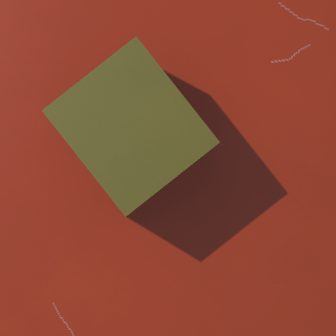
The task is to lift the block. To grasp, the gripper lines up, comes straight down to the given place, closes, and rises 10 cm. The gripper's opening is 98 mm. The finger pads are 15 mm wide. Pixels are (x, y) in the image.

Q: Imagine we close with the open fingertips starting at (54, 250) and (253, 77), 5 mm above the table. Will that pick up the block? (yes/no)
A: yes
